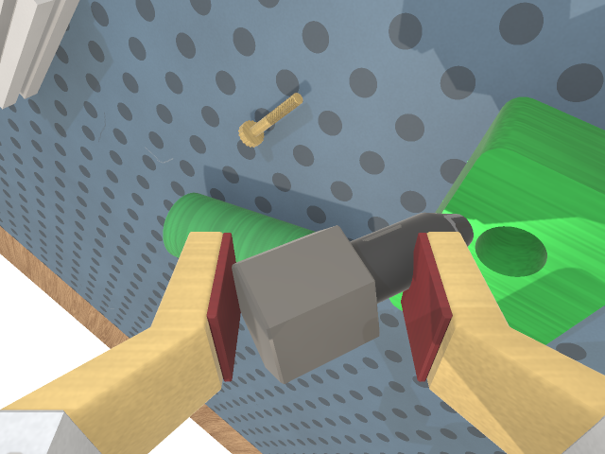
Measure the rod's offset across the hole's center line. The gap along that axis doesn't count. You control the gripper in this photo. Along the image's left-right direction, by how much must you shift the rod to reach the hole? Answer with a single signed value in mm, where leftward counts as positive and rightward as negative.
-12 mm
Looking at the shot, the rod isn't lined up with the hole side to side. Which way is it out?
Left
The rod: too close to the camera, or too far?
Too close
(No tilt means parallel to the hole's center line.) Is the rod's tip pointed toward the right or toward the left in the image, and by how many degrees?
Toward the right, 32.6°
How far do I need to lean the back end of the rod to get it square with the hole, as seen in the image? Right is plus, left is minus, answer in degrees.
32.6°
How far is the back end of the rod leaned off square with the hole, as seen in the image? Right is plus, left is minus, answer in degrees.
-32.6°
